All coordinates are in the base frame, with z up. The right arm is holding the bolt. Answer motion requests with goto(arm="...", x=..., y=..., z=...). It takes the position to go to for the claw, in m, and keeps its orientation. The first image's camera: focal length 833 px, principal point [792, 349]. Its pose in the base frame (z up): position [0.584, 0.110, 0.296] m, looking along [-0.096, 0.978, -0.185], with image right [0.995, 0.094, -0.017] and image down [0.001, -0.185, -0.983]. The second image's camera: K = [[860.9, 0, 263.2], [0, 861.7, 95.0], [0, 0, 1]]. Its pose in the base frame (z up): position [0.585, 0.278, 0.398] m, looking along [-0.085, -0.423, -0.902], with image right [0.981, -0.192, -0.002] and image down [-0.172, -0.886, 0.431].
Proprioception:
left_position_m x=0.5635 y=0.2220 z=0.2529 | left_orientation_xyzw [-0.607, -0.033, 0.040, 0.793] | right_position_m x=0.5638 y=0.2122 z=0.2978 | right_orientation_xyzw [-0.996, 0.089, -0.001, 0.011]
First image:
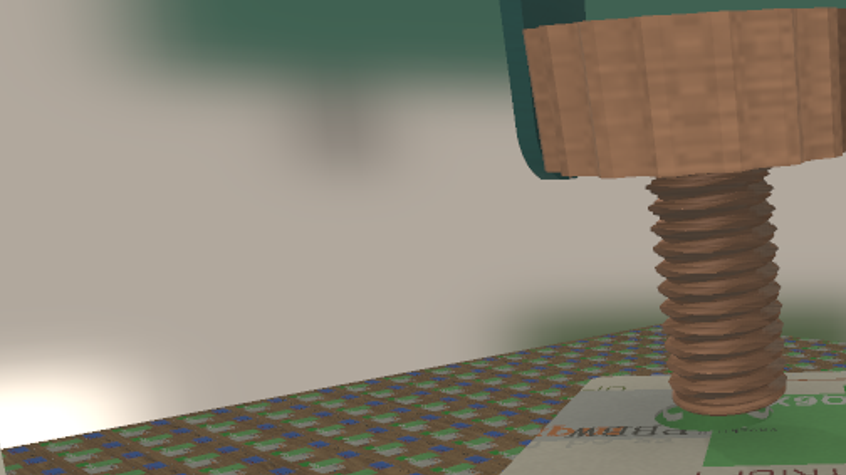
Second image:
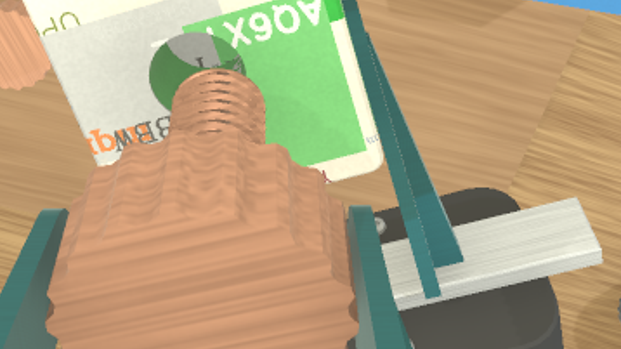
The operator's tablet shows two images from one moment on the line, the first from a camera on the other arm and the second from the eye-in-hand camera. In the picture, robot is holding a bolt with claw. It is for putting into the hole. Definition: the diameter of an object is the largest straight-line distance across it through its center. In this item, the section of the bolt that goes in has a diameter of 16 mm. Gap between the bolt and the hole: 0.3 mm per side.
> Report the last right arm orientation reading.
[-0.996, 0.089, -0.001, 0.011]
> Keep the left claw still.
goto(arm="left", x=0.5635, y=0.2220, z=0.2529)
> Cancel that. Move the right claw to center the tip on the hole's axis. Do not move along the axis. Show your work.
Now at x=0.5638 y=0.2122 z=0.2978
Move by x=-0.0030 y=0.0040 z=0.0001
x: 0.5638 - 0.0030 = 0.5608
y: 0.2122 + 0.0040 = 0.2162
z: 0.2978 + 0.0001 = 0.2979
Answer: goto(arm="right", x=0.5608, y=0.2162, z=0.2979)
